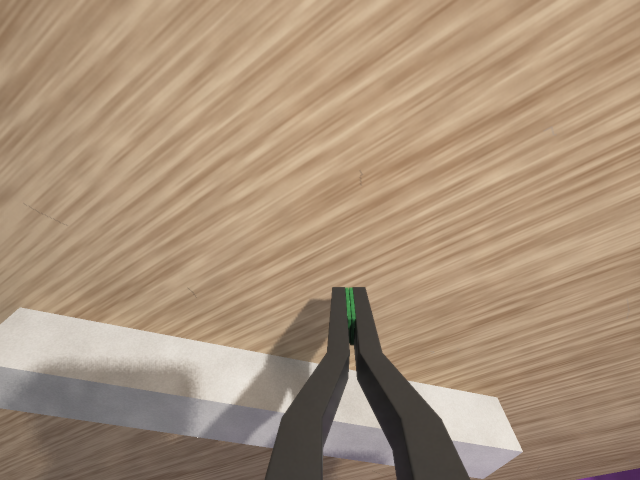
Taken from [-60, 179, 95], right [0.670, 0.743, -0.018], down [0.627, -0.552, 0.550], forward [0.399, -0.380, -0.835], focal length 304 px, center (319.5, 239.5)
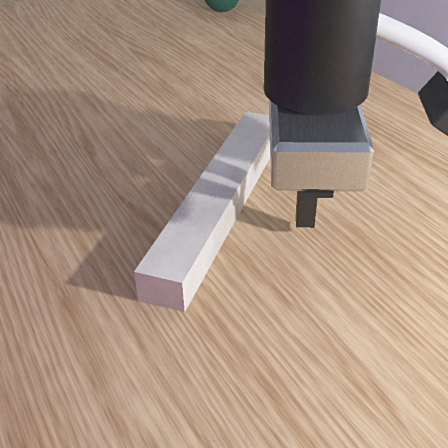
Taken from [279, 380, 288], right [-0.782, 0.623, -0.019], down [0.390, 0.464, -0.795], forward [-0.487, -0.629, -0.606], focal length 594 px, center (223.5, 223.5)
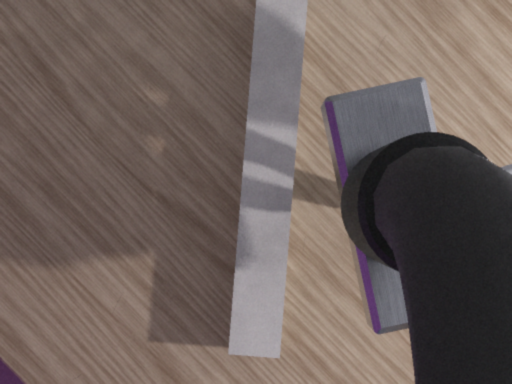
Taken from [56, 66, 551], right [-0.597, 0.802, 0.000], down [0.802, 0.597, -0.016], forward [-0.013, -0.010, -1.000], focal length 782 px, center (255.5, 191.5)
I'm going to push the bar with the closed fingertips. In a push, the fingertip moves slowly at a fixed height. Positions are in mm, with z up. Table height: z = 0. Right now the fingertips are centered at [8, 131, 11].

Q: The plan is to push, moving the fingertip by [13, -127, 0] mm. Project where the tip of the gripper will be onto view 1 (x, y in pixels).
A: [186, 422]

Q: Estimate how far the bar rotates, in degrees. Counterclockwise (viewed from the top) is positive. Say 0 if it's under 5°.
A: 27
